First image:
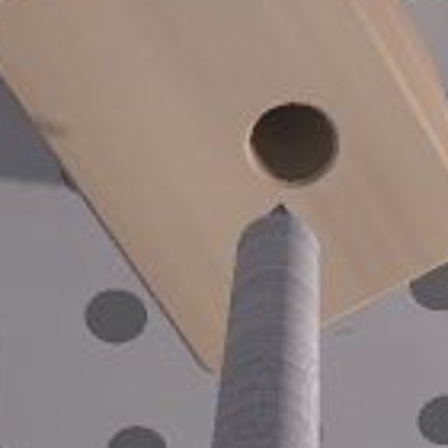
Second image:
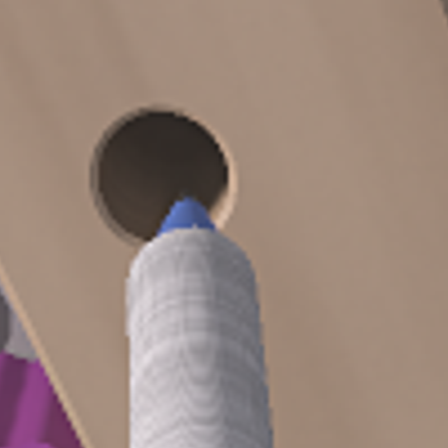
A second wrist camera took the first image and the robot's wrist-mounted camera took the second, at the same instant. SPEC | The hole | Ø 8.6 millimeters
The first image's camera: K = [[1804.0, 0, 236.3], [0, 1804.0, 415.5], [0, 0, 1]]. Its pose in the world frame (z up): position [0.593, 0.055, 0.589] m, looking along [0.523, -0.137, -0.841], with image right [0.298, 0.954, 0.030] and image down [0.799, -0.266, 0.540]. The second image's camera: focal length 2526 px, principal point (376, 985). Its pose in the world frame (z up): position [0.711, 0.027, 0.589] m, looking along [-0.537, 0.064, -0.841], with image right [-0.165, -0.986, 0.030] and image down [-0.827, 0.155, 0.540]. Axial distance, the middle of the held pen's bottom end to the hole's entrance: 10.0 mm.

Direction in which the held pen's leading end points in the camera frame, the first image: [0.04, -0.42, 0.91]
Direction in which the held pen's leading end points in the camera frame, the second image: [-0.08, -0.65, 0.75]
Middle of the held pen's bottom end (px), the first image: (280, 207)
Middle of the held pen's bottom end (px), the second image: (186, 195)

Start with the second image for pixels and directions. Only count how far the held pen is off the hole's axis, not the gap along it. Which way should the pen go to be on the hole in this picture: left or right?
left
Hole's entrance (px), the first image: (292, 144)

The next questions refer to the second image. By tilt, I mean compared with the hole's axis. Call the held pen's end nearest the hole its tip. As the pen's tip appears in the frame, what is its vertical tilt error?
Tip tilted up
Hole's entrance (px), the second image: (163, 181)
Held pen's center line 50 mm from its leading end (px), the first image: (266, 428)
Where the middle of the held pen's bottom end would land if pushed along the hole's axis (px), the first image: (275, 163)
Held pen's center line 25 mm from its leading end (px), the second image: (198, 387)

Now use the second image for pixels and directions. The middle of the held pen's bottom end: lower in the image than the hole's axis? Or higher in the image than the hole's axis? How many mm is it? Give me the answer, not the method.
Higher, 2 mm
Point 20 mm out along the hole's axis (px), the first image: (304, 235)
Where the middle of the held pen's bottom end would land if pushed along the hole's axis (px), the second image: (191, 152)

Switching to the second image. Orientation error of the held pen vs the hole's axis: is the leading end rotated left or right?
Left

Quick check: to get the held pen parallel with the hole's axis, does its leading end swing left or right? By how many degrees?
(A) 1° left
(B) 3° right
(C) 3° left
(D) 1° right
B
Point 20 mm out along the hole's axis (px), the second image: (149, 273)

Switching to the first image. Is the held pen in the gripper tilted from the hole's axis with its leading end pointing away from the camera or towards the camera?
Away

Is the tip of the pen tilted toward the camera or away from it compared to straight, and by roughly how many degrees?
Away from the camera, 8°
